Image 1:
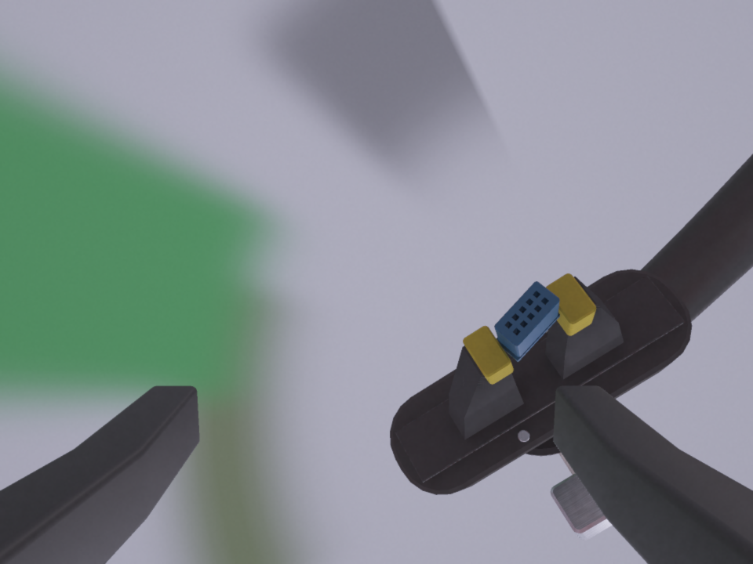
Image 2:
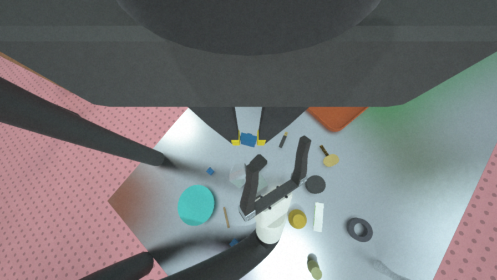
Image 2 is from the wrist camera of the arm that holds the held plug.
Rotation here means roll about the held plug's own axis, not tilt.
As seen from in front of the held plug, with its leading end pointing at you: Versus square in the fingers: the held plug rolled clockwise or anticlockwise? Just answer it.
anticlockwise

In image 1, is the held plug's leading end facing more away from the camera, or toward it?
toward
